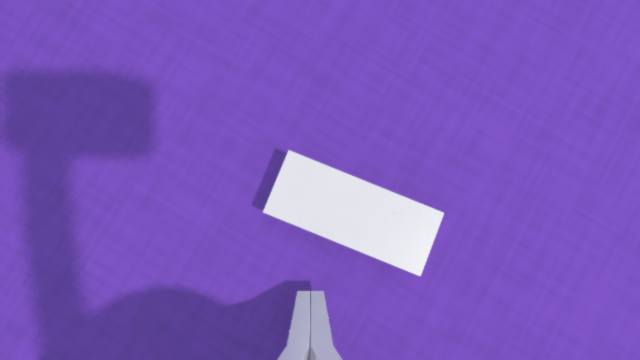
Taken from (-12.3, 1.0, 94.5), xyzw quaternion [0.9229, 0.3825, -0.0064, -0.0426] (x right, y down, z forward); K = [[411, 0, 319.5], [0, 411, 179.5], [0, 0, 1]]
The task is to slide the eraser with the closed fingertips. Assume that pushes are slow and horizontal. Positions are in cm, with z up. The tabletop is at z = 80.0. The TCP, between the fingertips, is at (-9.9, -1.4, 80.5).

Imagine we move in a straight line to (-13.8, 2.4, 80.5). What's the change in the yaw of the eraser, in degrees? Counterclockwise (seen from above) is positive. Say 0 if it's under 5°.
-46

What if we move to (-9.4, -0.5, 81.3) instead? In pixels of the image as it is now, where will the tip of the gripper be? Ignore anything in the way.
(341, 316)

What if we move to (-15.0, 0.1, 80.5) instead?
(234, 177)

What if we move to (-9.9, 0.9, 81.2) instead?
(361, 270)

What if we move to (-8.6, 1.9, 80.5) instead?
(405, 274)
